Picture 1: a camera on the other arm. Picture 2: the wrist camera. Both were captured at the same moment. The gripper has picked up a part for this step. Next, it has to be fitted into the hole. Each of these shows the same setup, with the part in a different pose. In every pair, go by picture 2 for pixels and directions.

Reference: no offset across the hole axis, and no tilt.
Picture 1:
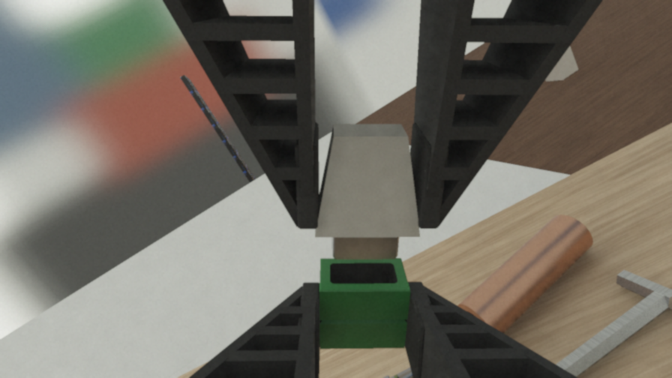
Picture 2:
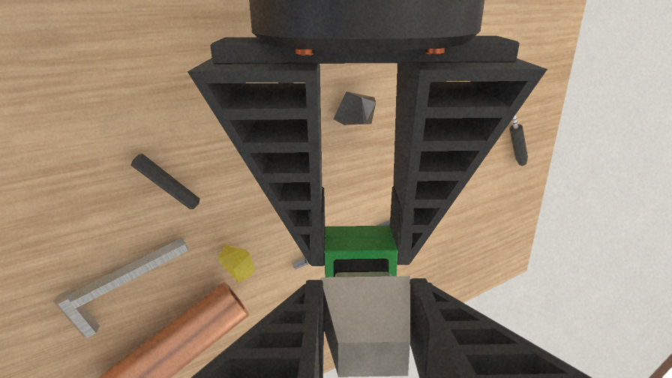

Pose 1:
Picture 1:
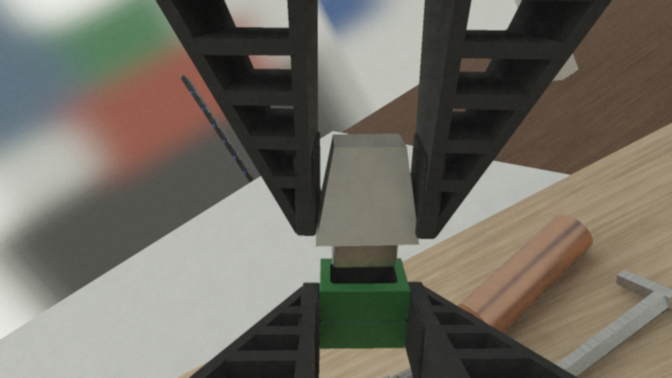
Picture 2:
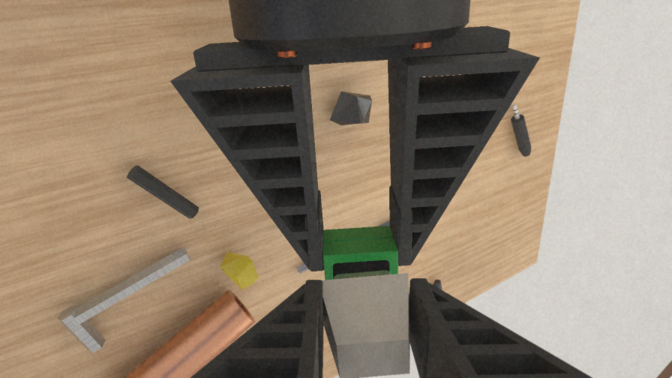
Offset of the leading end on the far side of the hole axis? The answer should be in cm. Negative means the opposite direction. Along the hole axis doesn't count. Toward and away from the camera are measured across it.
0.05
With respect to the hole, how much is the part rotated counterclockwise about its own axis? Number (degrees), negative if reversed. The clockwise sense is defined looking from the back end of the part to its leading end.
1
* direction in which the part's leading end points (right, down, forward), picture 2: [-0.02, -0.31, 0.95]
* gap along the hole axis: 0.50 cm

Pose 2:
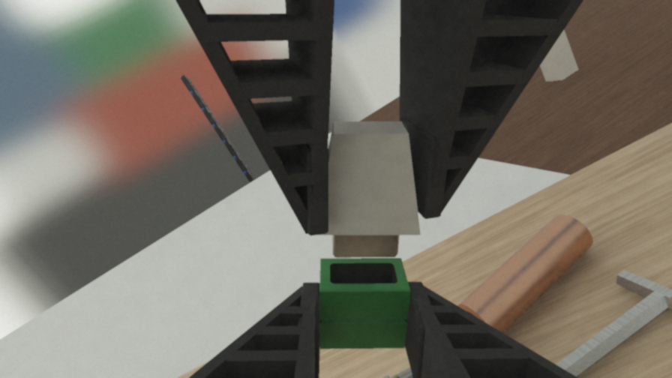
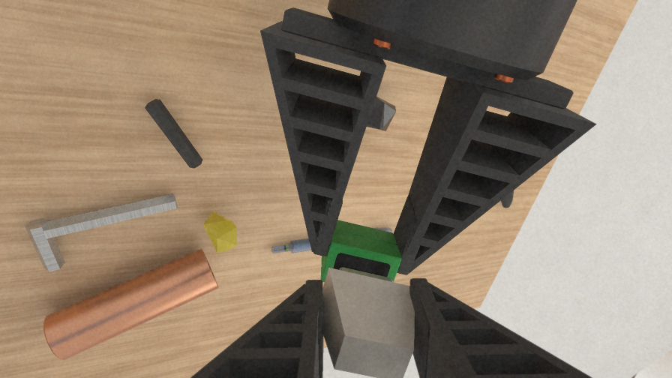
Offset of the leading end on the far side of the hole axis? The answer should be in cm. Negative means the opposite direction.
0.00
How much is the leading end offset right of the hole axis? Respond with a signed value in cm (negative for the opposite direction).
0.00
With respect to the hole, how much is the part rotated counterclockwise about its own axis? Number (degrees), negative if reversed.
0
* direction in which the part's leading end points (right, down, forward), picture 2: [-0.02, -0.31, 0.95]
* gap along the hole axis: 0.87 cm

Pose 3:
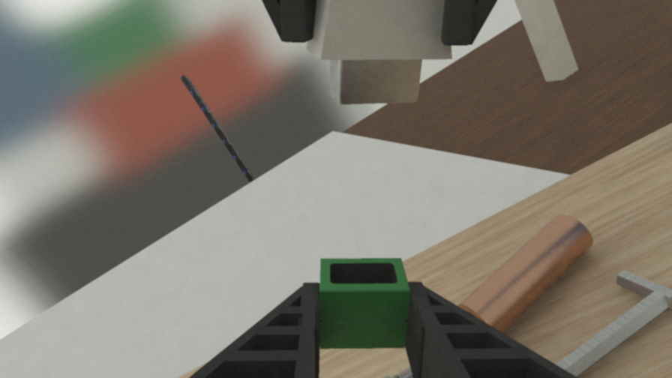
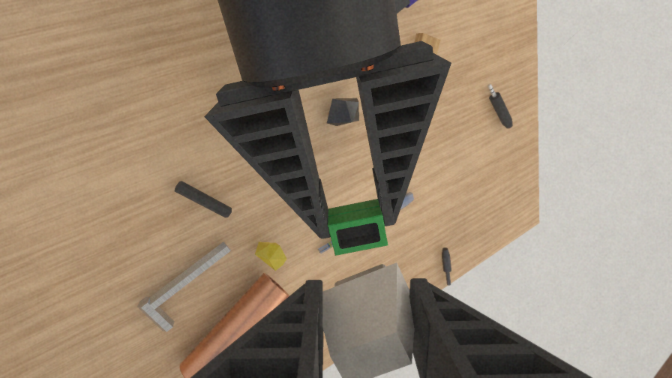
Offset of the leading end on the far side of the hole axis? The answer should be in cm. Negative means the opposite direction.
-0.78
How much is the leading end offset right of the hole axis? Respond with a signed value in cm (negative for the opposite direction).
-0.03
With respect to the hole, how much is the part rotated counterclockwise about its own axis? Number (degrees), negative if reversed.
13
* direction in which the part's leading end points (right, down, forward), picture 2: [0.01, -0.32, 0.95]
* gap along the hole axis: 5.47 cm

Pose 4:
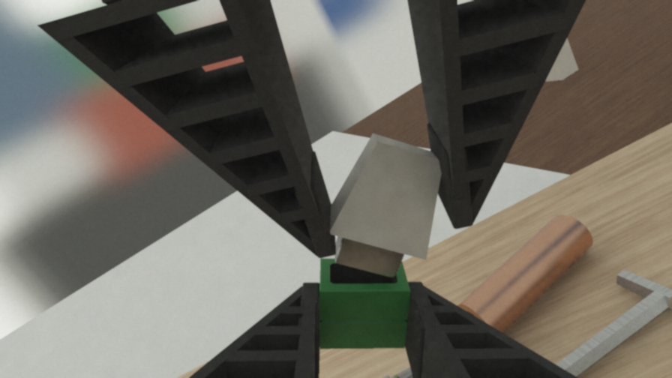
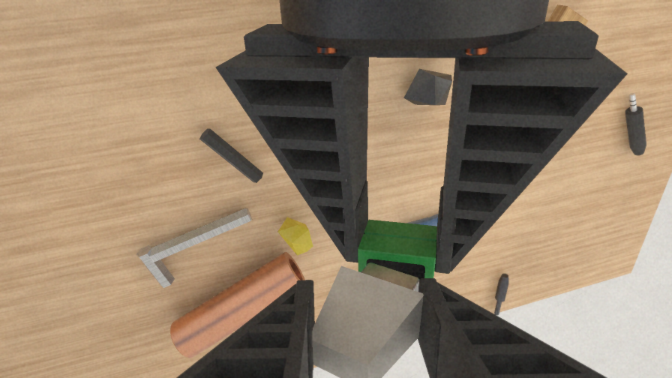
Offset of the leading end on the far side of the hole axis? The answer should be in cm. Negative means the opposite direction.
-0.05
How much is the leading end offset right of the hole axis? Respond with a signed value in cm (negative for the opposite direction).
-0.01
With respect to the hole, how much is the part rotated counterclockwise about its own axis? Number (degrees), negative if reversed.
0
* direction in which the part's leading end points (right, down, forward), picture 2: [0.51, -0.45, 0.73]
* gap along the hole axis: 0.40 cm
